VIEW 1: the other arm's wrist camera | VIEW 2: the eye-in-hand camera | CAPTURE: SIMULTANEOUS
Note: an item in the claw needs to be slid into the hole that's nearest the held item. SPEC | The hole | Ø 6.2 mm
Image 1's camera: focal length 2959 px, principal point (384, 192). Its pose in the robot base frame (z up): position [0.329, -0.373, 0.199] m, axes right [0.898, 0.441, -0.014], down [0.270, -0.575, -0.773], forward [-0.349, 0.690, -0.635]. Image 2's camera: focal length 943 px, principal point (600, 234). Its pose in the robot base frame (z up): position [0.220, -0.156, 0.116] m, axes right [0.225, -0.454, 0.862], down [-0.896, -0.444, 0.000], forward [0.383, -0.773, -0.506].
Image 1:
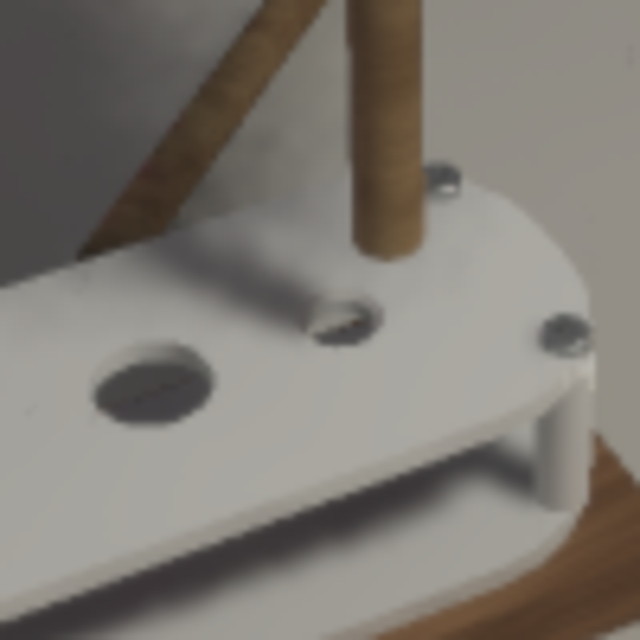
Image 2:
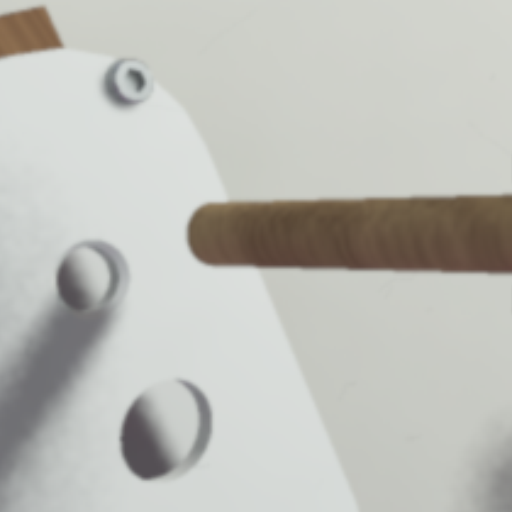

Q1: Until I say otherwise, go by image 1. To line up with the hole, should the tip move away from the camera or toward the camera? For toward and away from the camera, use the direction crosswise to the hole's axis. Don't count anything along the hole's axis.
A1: away
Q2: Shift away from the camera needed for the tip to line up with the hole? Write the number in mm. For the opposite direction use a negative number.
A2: 4
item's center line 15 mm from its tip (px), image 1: (385, 92)
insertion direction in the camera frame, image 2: [-0.86, 0.00, 0.51]
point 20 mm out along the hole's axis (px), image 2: (232, 285)
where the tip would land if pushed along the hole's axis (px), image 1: (390, 348)
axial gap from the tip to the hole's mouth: 12 mm
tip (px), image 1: (388, 237)
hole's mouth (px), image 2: (92, 279)
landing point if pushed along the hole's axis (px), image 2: (132, 234)
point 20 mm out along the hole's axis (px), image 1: (334, 135)
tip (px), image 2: (214, 234)
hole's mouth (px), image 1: (340, 317)
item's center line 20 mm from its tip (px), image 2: (375, 234)
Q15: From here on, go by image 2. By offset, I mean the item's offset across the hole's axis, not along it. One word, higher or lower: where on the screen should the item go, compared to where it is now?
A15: lower
